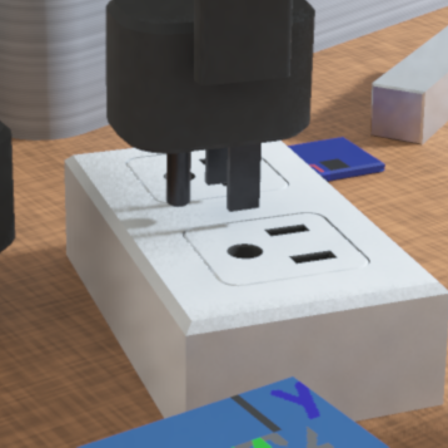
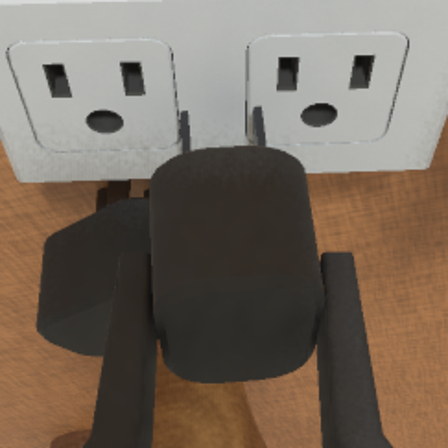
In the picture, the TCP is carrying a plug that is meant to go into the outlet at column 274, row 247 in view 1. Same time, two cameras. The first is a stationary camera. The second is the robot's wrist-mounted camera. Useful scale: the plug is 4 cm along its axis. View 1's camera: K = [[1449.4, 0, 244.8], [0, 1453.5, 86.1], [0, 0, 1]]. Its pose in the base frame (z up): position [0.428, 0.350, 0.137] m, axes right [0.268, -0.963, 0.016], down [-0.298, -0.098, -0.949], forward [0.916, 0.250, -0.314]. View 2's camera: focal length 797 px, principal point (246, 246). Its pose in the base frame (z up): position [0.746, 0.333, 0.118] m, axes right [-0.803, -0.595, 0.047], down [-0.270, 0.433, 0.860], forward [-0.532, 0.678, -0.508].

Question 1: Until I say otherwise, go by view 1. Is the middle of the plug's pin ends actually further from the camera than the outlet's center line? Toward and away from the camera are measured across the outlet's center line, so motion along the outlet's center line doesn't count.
yes

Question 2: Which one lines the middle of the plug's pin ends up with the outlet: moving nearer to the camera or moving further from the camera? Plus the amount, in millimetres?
nearer, 14.3 mm

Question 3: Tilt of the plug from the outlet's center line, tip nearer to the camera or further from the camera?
further

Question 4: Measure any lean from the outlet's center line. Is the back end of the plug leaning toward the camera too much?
Yes
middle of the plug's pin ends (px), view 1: (206, 199)
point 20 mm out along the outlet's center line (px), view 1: (277, 146)
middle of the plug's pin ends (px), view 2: (221, 137)
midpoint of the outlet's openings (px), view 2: (322, 93)
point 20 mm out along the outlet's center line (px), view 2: (333, 186)
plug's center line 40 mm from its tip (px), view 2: (240, 339)
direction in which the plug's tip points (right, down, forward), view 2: [-0.09, -0.86, 0.50]
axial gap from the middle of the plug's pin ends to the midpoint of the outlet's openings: 3.3 mm
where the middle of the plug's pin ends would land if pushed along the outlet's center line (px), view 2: (220, 122)
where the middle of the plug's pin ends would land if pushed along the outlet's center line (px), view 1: (206, 215)
